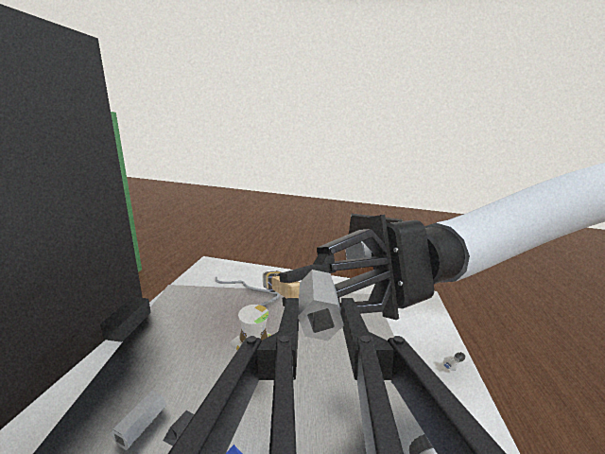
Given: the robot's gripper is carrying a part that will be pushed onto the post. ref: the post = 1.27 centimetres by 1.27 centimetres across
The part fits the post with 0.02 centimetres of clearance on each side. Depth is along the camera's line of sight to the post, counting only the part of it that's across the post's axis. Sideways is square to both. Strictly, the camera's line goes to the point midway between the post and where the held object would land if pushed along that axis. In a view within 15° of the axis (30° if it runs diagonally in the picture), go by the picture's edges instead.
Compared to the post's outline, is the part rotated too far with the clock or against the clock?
against
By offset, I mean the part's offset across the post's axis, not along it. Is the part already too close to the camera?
No
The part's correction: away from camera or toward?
Toward the camera.
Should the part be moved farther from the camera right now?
No
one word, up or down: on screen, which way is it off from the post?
up
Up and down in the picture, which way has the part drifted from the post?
Up
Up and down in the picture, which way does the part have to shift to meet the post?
Down
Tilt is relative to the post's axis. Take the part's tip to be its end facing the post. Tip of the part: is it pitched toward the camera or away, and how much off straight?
Away, 11°
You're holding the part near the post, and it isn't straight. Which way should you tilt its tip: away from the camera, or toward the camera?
toward
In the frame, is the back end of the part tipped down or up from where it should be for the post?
down
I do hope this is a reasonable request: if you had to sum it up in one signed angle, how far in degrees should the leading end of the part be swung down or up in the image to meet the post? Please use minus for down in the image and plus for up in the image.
-23°
